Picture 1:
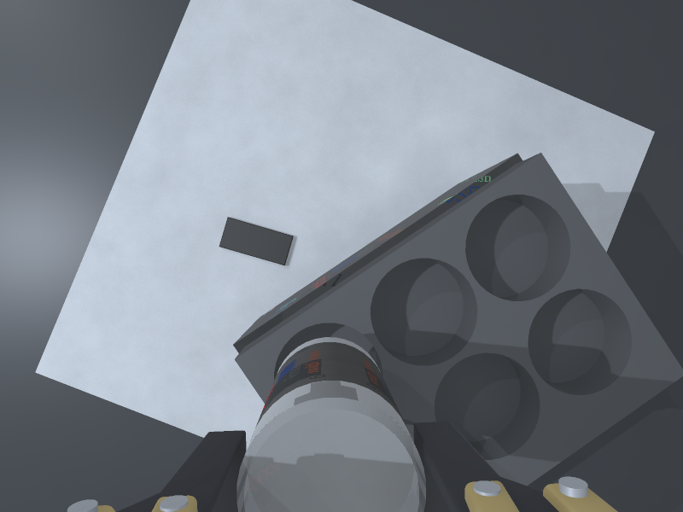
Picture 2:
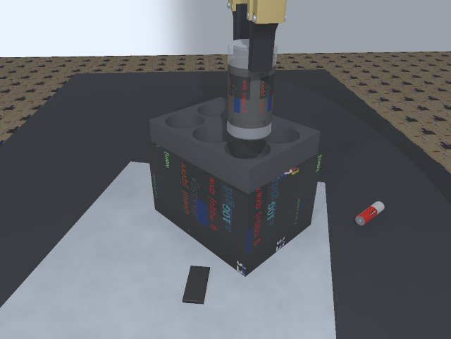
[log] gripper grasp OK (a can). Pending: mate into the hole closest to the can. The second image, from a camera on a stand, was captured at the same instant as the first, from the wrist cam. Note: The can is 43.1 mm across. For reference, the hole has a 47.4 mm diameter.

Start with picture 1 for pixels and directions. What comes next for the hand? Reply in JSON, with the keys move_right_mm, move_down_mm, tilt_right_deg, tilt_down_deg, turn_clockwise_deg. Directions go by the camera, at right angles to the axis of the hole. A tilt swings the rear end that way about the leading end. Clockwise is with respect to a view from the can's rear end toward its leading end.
{"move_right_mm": 0.3, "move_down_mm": -0.5, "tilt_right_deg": 1, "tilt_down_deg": 0, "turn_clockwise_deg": 0}
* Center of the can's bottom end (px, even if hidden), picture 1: (328, 390)
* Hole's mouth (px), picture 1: (328, 377)
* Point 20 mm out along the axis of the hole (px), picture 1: (329, 389)
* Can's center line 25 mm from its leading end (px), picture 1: (329, 411)
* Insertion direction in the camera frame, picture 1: [-0.04, 0.00, 1.00]
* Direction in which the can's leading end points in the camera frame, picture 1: [-0.03, 0.00, 1.00]
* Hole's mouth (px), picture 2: (247, 148)
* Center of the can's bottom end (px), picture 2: (248, 131)
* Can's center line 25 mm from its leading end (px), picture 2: (249, 107)
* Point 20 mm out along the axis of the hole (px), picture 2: (248, 130)
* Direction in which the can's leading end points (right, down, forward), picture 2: [-0.01, 0.86, 0.52]
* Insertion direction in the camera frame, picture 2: [0.00, 0.86, 0.51]
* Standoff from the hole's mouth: 19 mm
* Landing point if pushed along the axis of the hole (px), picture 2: (248, 148)
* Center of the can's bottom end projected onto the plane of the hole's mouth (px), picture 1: (328, 378)
